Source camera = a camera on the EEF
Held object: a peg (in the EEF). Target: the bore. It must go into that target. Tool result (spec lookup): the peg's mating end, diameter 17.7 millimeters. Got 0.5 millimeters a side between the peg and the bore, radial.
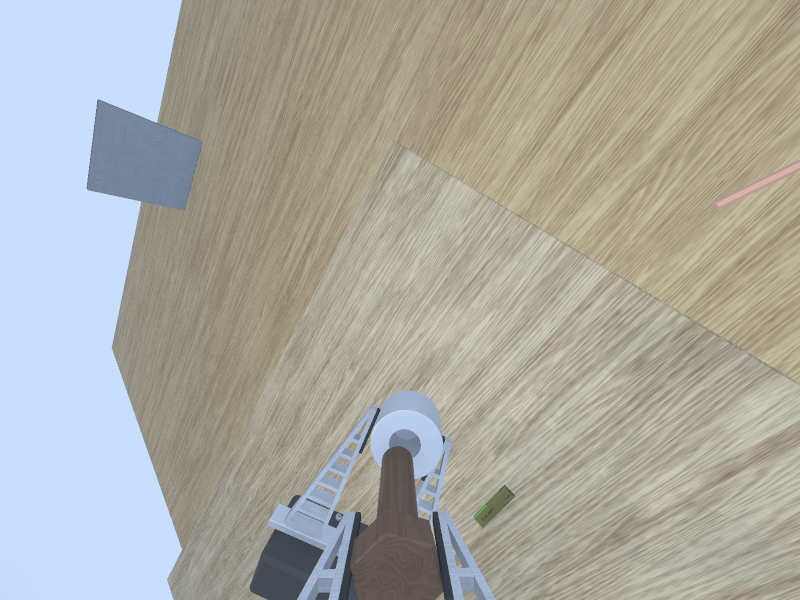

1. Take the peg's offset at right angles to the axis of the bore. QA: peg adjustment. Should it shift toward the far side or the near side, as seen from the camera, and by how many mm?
Near side, 7.5 mm

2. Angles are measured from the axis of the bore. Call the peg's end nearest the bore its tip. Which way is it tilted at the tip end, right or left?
left

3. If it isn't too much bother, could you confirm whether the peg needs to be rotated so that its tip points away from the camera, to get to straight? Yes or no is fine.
No

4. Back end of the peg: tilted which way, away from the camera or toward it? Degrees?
Toward the camera, 3.5°

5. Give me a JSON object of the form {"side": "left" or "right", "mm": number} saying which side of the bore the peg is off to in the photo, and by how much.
{"side": "left", "mm": 3.0}

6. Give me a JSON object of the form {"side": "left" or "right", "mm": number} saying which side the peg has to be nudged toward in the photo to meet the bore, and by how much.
{"side": "right", "mm": 3.0}

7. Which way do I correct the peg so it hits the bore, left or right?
right
